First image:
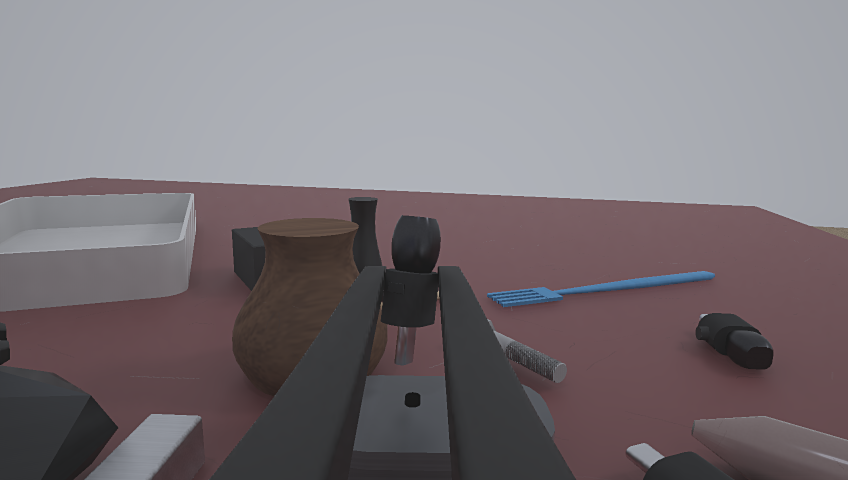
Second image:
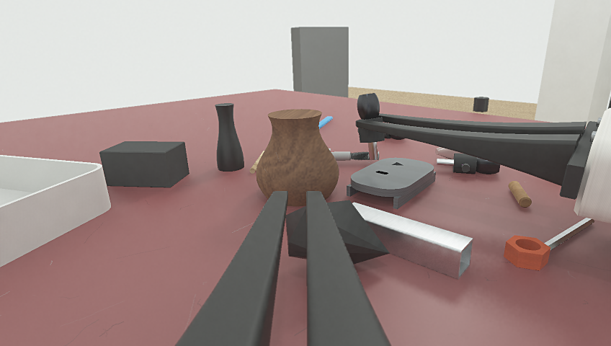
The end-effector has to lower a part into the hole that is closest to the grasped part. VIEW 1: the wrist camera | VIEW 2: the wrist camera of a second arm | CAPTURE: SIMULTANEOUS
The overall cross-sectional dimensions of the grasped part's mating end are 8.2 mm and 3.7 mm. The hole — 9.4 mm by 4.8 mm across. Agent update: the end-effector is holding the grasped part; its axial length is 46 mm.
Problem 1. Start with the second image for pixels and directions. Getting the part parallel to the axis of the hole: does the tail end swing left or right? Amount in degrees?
Right, 8 deg
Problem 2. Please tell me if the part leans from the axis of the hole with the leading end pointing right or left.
Right
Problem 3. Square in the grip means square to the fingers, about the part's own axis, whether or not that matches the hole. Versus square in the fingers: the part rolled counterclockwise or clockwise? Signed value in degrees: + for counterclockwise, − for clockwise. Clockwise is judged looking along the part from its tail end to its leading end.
-26
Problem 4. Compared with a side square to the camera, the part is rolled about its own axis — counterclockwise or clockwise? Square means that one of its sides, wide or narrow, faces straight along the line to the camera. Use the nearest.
Counterclockwise
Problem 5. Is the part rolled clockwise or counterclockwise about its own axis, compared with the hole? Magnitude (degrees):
Clockwise, 27 deg
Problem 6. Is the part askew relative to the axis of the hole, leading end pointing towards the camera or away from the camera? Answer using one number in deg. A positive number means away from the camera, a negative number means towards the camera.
-10
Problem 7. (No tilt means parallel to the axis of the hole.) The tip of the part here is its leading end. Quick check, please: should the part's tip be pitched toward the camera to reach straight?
No
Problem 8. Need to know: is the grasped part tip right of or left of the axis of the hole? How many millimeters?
Left, 5.9 mm
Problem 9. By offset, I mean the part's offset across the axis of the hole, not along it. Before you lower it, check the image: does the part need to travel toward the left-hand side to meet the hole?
No
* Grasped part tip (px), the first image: (403, 362)
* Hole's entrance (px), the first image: (412, 399)
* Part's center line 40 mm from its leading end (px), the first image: (417, 234)
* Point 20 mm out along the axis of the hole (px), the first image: (413, 338)
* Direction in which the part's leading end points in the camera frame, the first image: [-0.11, 0.99, 0.01]
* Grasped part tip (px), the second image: (374, 159)
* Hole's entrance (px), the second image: (382, 172)
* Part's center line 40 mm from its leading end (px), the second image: (367, 102)
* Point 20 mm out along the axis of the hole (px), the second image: (383, 145)
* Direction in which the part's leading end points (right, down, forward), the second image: [0.13, 0.98, 0.14]
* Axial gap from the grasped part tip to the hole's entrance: 9.8 mm
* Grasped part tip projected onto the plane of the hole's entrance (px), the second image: (373, 172)
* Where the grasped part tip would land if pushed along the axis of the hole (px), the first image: (403, 391)
